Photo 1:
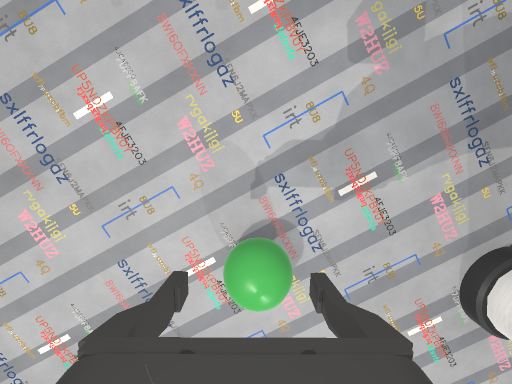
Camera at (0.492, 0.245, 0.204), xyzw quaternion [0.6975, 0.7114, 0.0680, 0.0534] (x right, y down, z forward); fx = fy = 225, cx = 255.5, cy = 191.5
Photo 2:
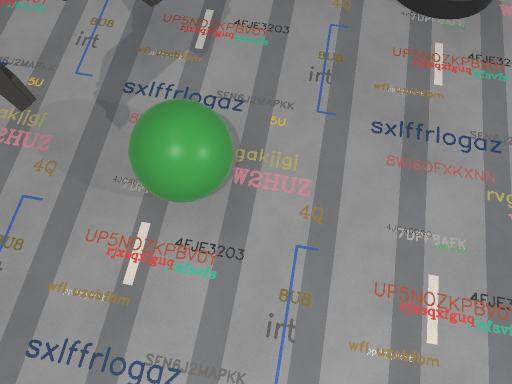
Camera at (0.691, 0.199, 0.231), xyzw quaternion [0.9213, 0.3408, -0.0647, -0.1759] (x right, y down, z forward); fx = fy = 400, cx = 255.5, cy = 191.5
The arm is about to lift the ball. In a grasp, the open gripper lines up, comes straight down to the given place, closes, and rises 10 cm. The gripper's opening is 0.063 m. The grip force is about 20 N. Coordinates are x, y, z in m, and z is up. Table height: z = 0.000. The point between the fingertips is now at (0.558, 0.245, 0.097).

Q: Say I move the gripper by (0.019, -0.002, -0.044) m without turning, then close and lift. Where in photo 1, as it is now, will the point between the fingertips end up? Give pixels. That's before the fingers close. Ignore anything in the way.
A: (247, 272)

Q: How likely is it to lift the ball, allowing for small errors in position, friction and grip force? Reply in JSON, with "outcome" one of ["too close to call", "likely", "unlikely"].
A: {"outcome": "unlikely"}

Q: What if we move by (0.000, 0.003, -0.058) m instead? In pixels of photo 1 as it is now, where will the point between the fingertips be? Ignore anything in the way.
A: (254, 240)

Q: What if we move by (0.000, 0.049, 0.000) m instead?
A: (342, 283)

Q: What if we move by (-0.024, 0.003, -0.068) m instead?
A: (254, 207)

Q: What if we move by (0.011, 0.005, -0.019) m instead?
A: (257, 281)

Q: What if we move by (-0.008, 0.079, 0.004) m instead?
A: (406, 274)

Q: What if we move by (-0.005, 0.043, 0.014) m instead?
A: (341, 291)

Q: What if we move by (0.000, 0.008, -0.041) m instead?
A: (260, 249)
